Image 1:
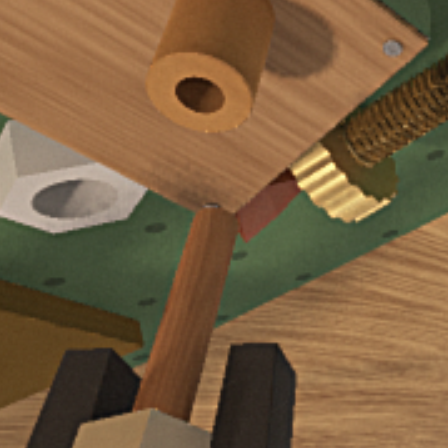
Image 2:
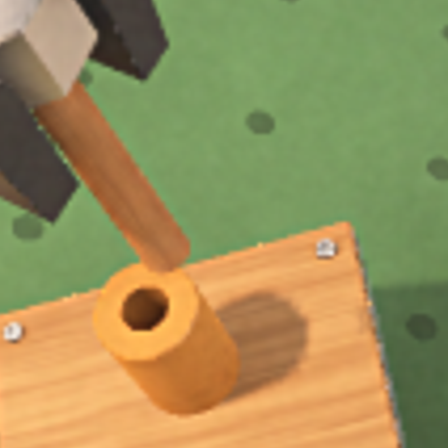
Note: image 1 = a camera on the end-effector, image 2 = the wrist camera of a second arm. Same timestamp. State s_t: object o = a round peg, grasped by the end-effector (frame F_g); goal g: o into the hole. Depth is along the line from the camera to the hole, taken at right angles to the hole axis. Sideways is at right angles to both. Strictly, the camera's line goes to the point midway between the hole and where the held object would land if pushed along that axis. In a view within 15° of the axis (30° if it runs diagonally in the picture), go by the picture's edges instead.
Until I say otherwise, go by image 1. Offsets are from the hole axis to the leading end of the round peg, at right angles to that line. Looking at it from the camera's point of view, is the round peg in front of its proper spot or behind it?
behind
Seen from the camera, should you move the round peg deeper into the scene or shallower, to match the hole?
Shallower
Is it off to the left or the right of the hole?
right
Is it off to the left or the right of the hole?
right
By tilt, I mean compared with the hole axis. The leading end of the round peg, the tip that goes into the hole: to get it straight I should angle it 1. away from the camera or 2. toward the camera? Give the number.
2
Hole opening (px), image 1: [200, 95]
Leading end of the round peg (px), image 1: [216, 223]
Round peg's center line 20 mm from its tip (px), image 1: [193, 304]
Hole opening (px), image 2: [144, 308]
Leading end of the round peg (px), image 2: [167, 252]
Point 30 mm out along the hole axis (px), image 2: [83, 227]
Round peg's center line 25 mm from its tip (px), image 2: [101, 160]
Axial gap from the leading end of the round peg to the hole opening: 22.8 mm
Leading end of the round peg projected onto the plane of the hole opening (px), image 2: [208, 313]
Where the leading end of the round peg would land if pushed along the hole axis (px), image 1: [239, 137]
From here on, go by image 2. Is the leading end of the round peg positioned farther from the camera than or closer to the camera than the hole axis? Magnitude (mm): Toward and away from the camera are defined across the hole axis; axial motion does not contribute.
8.2 mm closer
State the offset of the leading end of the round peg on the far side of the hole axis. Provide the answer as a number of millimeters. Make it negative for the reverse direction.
-8.2
